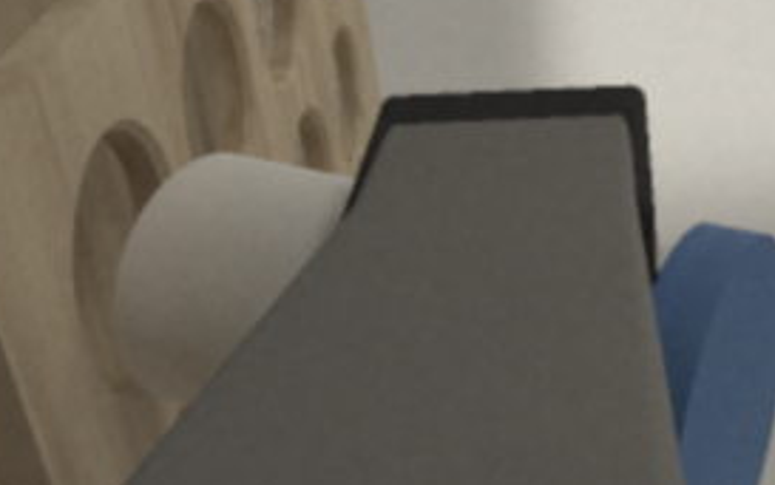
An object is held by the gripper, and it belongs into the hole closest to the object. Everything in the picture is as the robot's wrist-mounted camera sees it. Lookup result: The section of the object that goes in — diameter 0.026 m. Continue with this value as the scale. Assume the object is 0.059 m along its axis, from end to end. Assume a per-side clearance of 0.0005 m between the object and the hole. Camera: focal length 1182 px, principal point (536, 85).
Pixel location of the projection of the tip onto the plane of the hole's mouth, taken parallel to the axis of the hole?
(139, 276)

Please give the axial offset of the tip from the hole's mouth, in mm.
6.5 mm

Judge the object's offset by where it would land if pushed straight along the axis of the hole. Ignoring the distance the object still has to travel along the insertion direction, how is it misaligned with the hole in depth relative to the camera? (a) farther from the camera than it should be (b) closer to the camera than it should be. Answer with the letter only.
a

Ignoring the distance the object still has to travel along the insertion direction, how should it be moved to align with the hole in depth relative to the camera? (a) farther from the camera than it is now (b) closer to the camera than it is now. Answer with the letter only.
b

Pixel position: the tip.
(199, 272)

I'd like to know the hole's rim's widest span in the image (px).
259 px

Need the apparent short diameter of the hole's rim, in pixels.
102 px

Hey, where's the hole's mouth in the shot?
(134, 256)

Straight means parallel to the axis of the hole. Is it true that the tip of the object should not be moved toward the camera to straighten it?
No

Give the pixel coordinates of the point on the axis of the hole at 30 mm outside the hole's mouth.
(417, 240)

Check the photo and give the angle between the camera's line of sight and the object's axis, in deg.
51°

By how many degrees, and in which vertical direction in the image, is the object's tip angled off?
14° up

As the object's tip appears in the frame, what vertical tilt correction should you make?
Tip tilted down

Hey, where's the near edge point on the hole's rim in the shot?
(77, 258)

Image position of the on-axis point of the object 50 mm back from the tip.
(640, 390)

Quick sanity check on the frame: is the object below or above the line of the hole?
Below

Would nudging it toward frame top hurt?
No

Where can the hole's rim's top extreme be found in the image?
(132, 129)

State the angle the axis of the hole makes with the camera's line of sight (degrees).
68°

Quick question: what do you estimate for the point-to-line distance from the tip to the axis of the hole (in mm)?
2.5 mm
